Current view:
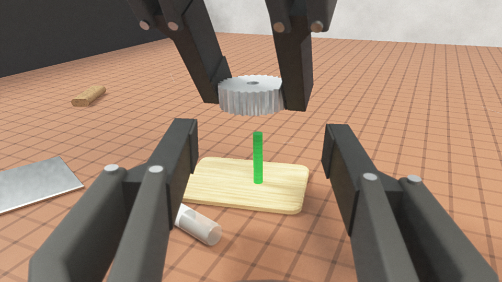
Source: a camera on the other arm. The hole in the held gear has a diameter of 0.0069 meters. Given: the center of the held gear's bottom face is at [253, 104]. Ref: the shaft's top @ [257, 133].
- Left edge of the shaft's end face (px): [252, 133]
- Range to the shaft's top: 21.2 cm
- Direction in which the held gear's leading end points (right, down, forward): [0.03, 0.92, 0.40]
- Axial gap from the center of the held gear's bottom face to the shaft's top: 17.4 mm
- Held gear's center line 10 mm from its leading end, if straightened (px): [253, 86]
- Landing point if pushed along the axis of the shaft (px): [254, 135]
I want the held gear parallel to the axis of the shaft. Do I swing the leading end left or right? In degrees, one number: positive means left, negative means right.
+1
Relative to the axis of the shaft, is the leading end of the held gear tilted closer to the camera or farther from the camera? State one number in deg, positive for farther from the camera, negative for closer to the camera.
0
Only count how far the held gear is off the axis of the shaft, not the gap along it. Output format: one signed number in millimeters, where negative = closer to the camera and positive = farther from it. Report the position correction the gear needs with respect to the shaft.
2.5
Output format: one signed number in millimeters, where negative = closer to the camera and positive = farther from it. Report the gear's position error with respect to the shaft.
-2.5
